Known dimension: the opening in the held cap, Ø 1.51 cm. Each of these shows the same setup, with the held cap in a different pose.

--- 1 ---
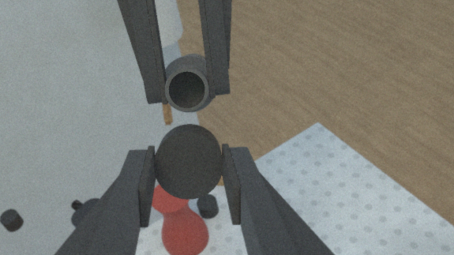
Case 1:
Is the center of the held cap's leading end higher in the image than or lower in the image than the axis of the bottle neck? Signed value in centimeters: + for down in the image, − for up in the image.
1.76
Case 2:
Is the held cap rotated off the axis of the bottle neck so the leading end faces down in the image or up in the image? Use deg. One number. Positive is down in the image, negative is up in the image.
0
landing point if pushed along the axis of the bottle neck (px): [190, 147]
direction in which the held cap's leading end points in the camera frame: [0.03, -0.23, 0.97]

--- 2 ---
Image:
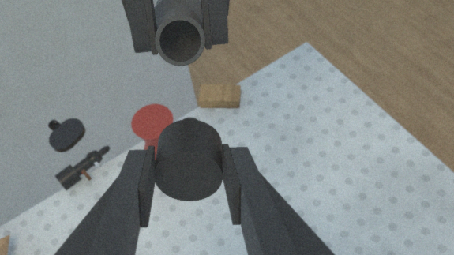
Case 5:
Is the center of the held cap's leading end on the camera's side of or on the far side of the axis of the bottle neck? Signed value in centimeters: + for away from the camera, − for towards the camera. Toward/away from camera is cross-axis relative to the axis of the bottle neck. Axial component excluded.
2.83
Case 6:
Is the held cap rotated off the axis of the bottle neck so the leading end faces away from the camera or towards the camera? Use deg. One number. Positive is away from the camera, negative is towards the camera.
-18
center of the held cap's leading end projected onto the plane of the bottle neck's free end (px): [189, 140]
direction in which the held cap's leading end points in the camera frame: [0.03, -0.67, 0.74]

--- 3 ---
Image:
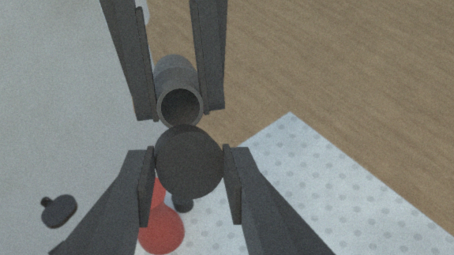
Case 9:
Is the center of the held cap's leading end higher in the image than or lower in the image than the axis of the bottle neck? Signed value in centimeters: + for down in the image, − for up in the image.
1.35
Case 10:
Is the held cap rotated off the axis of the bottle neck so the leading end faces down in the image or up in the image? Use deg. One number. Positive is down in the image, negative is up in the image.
3
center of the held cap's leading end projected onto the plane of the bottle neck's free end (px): [184, 154]
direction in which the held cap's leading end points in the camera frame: [-0.13, -0.22, 0.97]

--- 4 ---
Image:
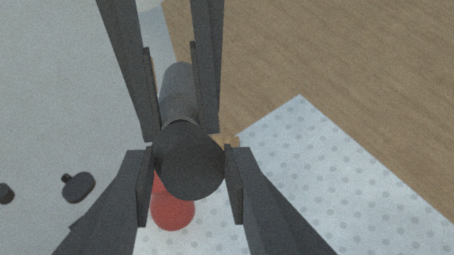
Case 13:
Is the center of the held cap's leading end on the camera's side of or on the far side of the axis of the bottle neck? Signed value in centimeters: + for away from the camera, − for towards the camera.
-0.18
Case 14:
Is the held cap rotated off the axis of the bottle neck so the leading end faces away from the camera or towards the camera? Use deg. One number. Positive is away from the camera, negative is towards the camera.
-2
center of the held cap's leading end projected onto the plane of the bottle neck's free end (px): [180, 130]
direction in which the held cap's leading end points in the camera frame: [-0.29, -0.36, 0.89]

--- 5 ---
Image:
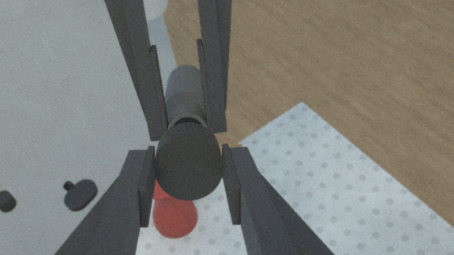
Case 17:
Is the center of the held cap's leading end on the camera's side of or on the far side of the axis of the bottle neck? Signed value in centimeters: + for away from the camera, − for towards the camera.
0.00
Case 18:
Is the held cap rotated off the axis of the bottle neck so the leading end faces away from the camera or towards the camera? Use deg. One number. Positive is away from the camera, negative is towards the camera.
0
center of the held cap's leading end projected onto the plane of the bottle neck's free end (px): [187, 133]
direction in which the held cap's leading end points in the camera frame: [-0.01, -0.32, 0.95]

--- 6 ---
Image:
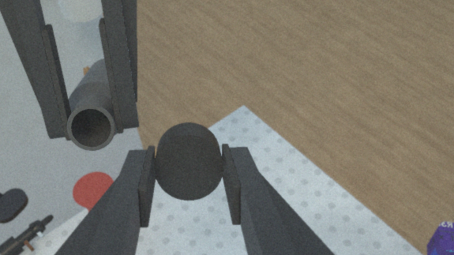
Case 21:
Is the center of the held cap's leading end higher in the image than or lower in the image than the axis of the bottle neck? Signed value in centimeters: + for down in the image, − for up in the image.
0.75
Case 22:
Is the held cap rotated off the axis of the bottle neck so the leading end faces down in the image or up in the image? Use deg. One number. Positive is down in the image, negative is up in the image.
-1
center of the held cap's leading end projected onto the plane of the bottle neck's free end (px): [187, 151]
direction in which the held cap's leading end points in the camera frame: [-0.01, -0.32, 0.95]
